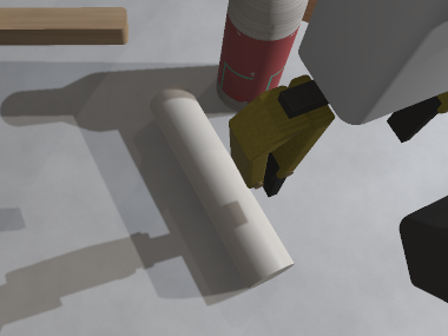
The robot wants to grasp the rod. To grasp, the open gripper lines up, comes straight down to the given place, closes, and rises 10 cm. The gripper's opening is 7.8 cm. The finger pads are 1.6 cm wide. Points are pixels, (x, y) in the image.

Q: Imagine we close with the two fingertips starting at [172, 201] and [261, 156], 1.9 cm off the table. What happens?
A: It's held firmly, and lifts cleanly.
